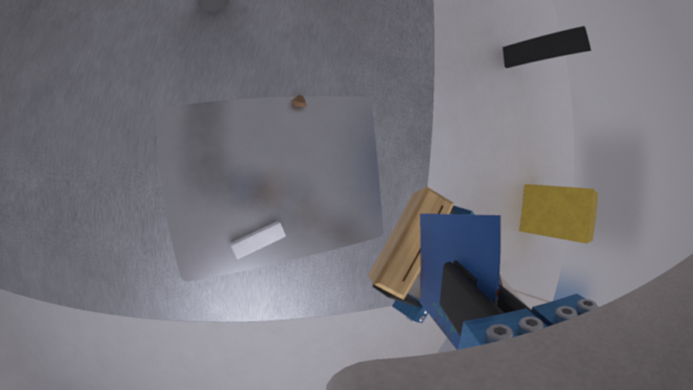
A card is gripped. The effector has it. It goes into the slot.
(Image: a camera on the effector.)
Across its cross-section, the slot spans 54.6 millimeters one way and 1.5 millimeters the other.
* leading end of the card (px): (420, 259)
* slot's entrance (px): (423, 243)
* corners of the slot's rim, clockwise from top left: (441, 205), (443, 207), (404, 280), (402, 279)
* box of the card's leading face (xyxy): [419, 215, 421, 300]
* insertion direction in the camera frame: [-0.03, 0.14, 0.99]
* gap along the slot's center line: 9.7 mm
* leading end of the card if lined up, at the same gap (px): (428, 243)
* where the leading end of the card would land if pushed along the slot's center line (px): (416, 257)
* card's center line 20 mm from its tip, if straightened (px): (432, 262)
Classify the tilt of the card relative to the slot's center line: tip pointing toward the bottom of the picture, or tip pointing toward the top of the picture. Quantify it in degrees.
up, 5°
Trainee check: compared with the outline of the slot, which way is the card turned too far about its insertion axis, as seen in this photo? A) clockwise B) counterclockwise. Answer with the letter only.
B
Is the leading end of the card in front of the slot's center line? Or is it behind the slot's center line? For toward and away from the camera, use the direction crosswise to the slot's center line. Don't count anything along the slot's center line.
in front
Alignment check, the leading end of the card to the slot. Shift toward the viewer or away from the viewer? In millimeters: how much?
away, 2.8 mm
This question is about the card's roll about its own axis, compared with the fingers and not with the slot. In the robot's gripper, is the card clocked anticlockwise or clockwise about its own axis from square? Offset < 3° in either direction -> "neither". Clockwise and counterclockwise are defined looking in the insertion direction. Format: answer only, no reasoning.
neither
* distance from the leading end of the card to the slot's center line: 10.3 mm
